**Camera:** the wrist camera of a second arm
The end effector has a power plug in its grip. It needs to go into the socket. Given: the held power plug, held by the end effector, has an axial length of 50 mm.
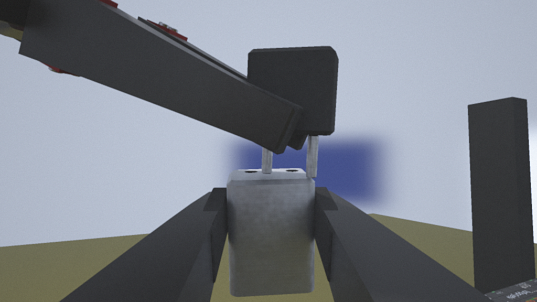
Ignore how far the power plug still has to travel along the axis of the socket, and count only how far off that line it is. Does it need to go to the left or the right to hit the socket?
left
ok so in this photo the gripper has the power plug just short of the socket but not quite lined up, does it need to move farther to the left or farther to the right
farther to the left
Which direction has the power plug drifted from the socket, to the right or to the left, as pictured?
It has drifted to the right.
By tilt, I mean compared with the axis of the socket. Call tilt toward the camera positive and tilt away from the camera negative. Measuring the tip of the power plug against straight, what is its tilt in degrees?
+2°
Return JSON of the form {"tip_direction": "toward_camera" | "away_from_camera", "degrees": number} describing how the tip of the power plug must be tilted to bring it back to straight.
{"tip_direction": "away_from_camera", "degrees": 2}
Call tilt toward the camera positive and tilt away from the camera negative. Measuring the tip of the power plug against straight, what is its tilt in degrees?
+2°
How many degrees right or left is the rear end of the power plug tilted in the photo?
3° right.
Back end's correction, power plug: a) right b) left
b
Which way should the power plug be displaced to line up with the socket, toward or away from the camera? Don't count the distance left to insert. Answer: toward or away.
away
